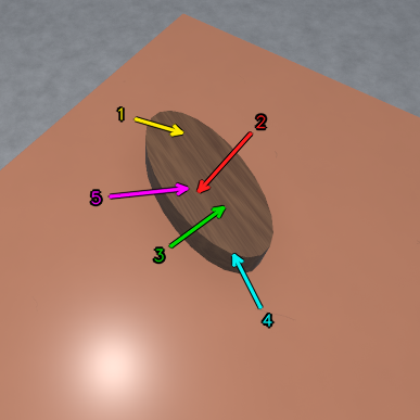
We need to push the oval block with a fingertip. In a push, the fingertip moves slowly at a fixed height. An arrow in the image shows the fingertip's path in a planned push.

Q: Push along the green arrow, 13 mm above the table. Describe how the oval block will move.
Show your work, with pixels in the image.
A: The push goes from (171, 246) to (223, 207).
In the image, it goes mostly right.
The center of mass is at (202, 185).
The push's line passes below the center of mass.
Pushing right, below the center of mass, turns it counterclockwise.
Answer: It slides, and turns counterclockwise by about 30° (seen from above).
